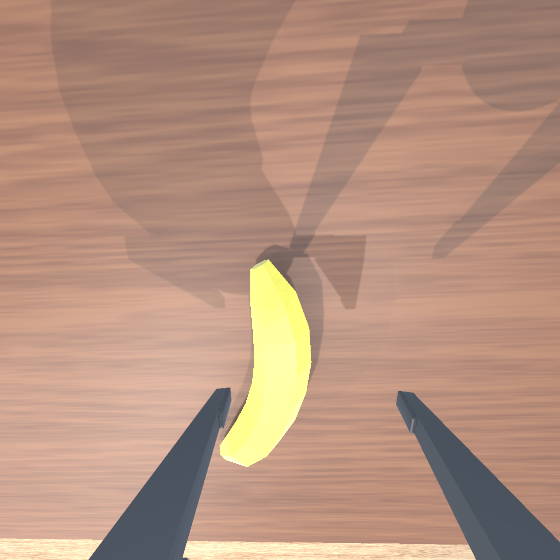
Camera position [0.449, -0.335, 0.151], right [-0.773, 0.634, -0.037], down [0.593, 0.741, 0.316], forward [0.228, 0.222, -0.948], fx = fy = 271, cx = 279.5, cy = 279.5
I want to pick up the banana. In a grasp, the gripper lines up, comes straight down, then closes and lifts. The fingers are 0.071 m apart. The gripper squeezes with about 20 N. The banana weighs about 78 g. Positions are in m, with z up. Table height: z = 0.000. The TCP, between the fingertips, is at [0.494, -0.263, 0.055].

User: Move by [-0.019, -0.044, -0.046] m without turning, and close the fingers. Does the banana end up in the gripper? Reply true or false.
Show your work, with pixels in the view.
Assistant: Open fingertips: [219, 264] and [350, 264]
Their height above the table: 0.010 m
Way in: clear.
The fingers overlap it by 0.003 m from their tips.
They meet a corner or a slope.
That's too steep for friction to hold.
Answer: false
